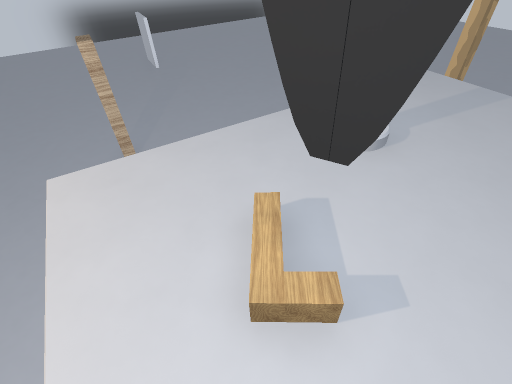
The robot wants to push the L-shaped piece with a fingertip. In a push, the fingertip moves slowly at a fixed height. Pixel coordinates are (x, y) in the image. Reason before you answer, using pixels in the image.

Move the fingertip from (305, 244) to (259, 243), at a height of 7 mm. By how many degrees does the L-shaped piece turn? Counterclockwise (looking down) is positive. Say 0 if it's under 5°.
Center of mass: (277, 259)
Looking along the push, its line passes 24 mm right of the center of mass.
Pushing on the right turns it counterclockwise.
Answer: 32
